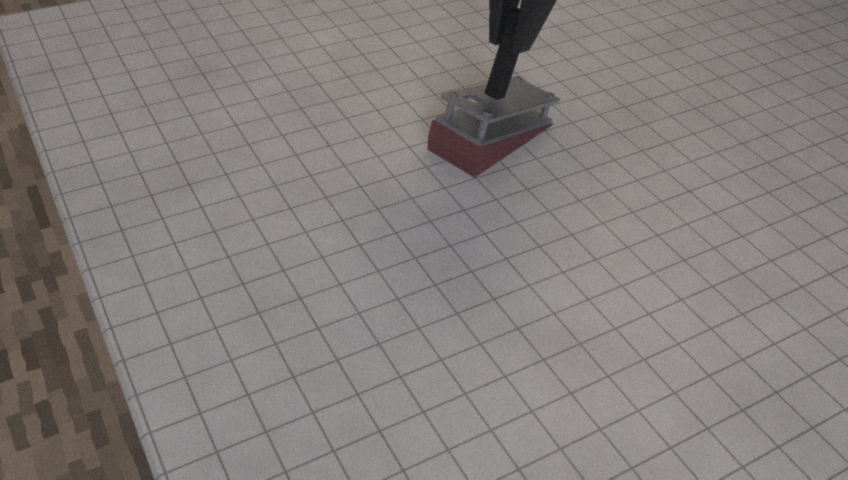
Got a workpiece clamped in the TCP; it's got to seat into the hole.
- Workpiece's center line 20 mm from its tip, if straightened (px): (502, 66)
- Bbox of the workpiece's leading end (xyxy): [483, 90, 505, 100]

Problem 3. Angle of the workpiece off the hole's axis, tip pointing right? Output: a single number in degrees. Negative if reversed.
-1
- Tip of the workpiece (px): (494, 95)
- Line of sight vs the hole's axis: 69°

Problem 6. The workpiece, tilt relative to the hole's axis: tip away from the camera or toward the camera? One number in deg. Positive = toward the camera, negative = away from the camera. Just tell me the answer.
-1
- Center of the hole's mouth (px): (473, 98)

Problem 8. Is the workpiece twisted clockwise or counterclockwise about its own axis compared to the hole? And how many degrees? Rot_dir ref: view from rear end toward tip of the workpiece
Can't tell exactly from this view: probably between 17° clockwise and 11° counterclockwise. I'd look again from closer, or from another side.
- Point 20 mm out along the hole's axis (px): (481, 70)
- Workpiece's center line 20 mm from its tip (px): (503, 67)

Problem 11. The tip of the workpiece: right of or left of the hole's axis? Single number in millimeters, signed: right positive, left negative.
+12.7
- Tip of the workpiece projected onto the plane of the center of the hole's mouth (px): (492, 101)

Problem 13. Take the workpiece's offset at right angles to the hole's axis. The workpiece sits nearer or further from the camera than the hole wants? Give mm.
Further, 4.7 mm.

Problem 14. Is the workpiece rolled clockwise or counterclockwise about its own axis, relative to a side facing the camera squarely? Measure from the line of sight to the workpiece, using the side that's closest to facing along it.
Clockwise
